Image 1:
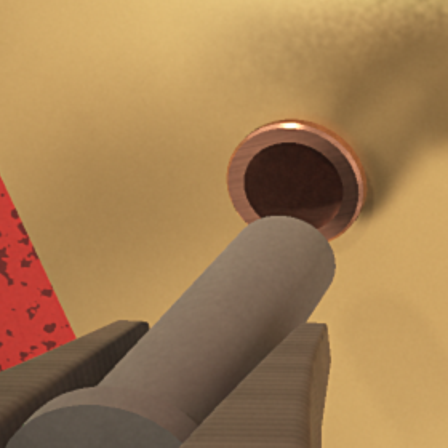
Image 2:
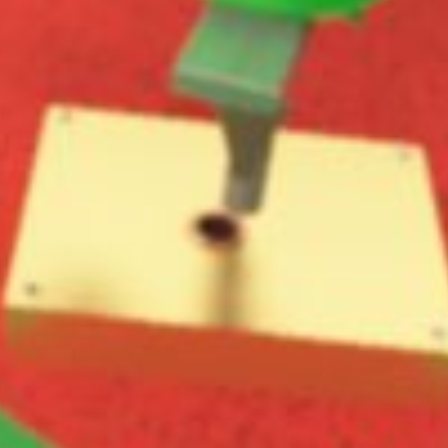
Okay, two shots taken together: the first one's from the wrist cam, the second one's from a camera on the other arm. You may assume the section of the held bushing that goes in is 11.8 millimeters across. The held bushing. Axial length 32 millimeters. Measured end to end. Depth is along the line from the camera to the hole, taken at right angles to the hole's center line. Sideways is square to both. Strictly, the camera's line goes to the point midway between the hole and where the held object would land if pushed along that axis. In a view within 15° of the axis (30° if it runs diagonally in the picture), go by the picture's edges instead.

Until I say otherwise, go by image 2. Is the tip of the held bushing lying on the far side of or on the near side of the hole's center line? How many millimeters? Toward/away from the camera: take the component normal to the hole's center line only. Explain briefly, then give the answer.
Image 2: leading end at (241,203), hole at (217,227)
Image 1: leading end at (283,262), hole at (293,187)
Let g be the gap along the axis, d the offset away from image 2's camera, and s the offset to the right in image 2
s ≈ 5.3 mm
In image 2 it looks 7.2 mm out along the axis: 0.78 g + 0.63 d - 0.01 s = 7.2
In image 1 it looks 6.6 mm out along the axis: 0.58 g - 0.64 d + 0.5 s = 6.6
Solving: g = 8.2 mm, d = 1.3 mm
=> 1.3 mm to the far side

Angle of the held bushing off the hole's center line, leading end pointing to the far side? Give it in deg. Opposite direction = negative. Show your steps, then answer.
Leading end at (241,203)
10 mm back along its center line: (247,172)
If it were straight, that would be at (246,173)
The difference has a component of 0.5 px to the far side
At about 2.29 px/mm, that's 0.5 / 2.29 = 0.2 mm
Its back end leans asin(0.2 / 10) = 1° that way, so its leading end points to the near side
=> -1

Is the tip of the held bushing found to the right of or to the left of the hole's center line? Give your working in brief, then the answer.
Leading end at (241,203), hole at (217,227)
Gap along the axis ≈ 8.3 mm
Pushed straight in, it lands at (237,227)
Its miss has a component of 19.9 px right
Scale that way ≈ 3.77 px/mm
Offset = 19.9 / 3.77 = 5.3 mm
=> right

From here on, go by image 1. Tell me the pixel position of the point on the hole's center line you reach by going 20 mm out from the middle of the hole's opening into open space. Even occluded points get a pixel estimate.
(204,281)

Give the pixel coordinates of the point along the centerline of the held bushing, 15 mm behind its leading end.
(217,347)

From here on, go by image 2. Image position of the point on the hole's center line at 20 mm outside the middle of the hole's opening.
(227,167)

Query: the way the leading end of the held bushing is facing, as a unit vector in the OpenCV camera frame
[-0.11, 0.86, 0.50]

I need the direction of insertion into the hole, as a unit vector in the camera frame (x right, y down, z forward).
[-0.11, 0.85, 0.51]

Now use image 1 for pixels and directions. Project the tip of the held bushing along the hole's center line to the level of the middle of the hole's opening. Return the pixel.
(314,225)
